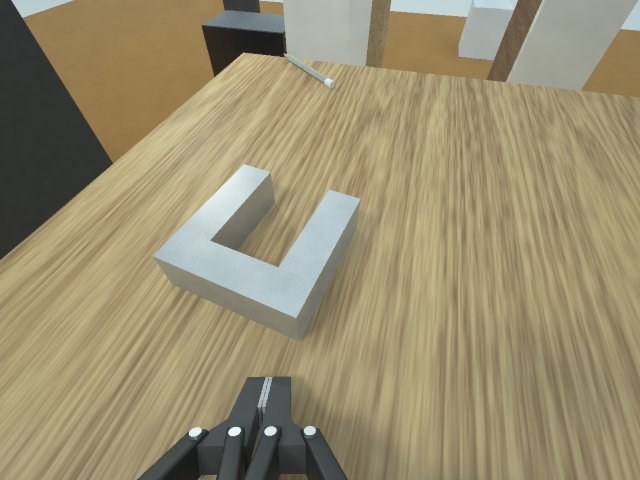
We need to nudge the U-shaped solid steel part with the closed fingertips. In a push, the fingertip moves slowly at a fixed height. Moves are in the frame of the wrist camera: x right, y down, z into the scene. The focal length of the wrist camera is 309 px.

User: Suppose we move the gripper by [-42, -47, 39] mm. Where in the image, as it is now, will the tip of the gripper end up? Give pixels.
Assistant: [214, 284]

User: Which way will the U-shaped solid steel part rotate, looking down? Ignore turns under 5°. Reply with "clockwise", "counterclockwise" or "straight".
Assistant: clockwise
